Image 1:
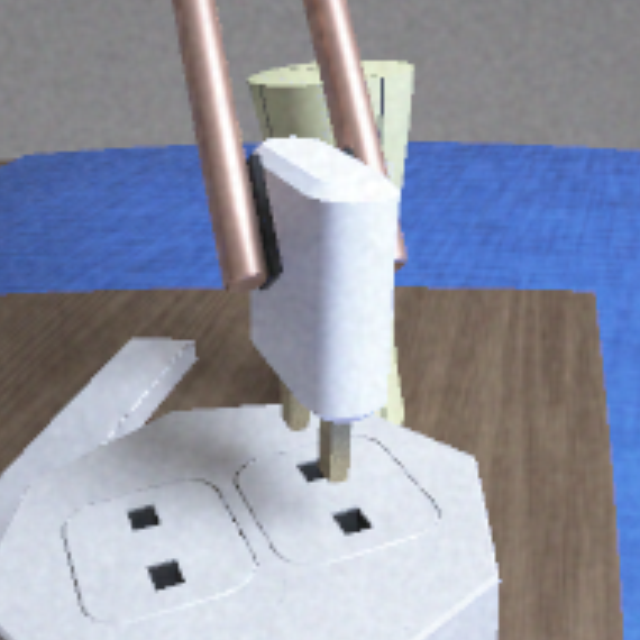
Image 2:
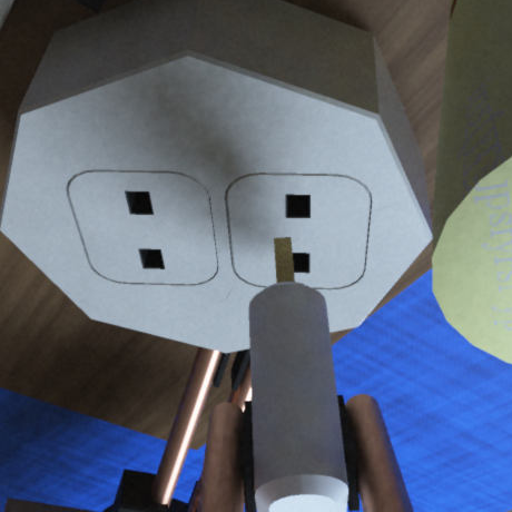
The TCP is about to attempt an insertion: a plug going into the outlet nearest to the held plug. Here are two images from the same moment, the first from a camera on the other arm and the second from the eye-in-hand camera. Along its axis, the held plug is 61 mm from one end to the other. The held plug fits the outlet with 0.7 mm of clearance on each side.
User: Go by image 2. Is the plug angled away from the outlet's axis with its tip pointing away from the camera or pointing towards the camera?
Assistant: towards
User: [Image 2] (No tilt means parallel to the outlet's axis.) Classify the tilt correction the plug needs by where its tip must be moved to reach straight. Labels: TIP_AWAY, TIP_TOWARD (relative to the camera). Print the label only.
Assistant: TIP_AWAY
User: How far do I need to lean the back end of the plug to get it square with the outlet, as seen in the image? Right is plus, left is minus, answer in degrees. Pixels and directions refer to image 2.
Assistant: -6°
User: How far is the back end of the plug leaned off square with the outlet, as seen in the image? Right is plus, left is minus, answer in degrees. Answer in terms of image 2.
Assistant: 6°
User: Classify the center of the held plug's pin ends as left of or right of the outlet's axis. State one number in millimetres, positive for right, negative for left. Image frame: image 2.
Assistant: -3
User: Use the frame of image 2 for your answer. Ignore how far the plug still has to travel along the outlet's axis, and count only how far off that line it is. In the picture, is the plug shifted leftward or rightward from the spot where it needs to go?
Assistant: It's shifted leftward.
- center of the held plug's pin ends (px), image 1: (313, 449)
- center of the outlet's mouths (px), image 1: (332, 494)
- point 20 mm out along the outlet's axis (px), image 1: (324, 412)
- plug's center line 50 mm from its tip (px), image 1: (318, 215)
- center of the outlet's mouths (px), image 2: (298, 235)
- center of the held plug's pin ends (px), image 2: (284, 272)
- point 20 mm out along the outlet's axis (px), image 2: (295, 299)
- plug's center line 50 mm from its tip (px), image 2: (299, 476)
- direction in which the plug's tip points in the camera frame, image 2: [-0.04, -0.72, 0.69]
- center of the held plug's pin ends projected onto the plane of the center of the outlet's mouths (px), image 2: (286, 235)
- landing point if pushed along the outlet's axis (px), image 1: (318, 497)
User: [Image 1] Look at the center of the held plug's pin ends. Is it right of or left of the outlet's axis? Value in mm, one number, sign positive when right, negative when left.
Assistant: -3
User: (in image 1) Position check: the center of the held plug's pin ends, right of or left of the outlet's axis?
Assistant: left
